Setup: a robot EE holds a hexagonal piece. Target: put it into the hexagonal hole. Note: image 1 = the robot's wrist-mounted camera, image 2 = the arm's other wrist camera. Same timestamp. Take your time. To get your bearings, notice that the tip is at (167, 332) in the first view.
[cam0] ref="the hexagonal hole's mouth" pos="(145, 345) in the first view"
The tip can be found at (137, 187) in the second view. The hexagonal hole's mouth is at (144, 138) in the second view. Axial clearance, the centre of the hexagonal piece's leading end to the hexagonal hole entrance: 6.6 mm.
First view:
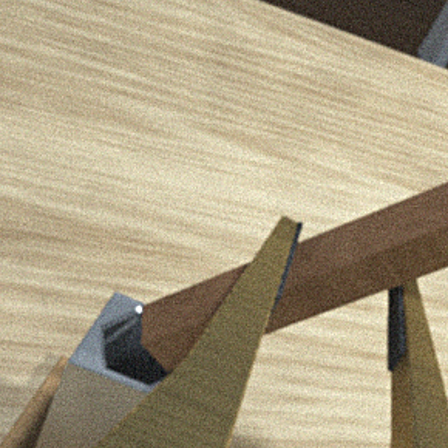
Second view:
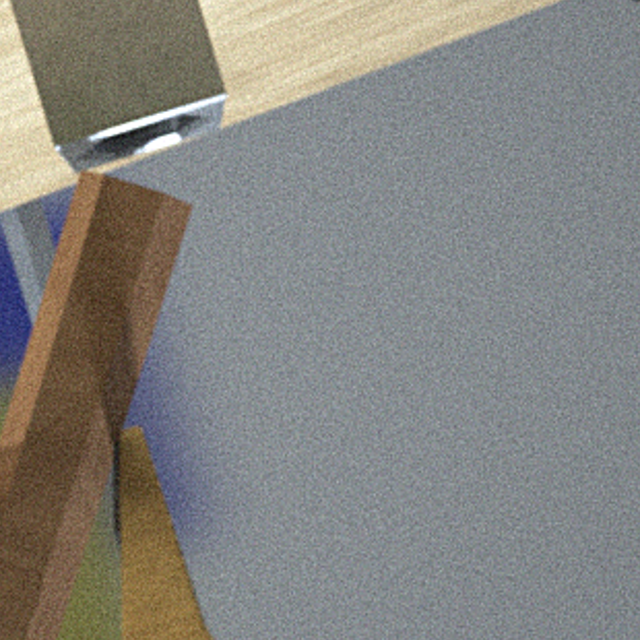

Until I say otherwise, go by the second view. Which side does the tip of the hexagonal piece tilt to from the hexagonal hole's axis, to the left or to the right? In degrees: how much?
34 degrees right
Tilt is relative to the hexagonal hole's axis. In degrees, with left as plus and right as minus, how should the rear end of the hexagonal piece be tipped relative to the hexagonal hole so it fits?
-34°
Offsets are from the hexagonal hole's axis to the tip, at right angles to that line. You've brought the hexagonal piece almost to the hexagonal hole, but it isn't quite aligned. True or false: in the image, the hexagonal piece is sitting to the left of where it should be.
True
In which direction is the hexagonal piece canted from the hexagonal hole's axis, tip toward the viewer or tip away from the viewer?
toward
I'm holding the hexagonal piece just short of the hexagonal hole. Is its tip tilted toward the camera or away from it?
Toward the camera.
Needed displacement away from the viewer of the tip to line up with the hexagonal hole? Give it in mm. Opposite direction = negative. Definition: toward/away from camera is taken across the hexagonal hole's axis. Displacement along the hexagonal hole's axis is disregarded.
0
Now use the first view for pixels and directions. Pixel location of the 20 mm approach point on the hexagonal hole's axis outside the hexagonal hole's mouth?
(170, 290)
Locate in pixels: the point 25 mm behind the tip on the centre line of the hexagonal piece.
(258, 297)
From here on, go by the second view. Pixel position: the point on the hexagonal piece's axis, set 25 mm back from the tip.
(88, 344)
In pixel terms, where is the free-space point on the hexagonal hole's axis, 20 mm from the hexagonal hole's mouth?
(182, 266)
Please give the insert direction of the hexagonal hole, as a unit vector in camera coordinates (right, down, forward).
[-0.29, -0.96, -0.03]
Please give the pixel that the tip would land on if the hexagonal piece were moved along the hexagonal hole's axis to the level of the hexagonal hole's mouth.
(124, 145)
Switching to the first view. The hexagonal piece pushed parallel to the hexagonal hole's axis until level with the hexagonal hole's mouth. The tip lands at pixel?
(159, 349)
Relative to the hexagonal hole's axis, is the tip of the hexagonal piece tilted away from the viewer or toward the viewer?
toward
